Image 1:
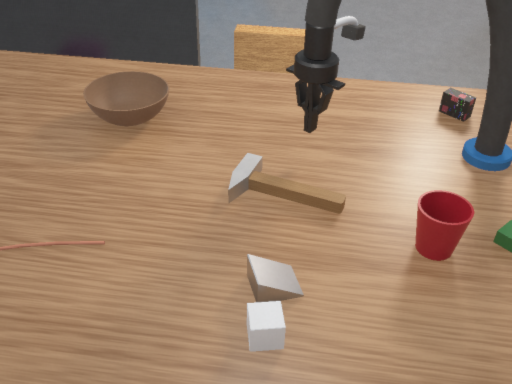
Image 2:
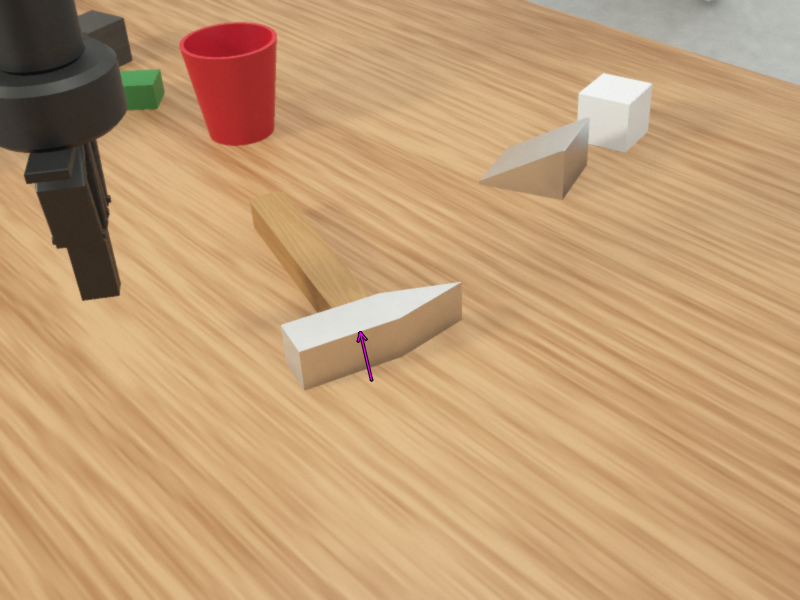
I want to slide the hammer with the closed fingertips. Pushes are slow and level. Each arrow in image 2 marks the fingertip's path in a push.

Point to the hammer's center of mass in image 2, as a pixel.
(357, 327)
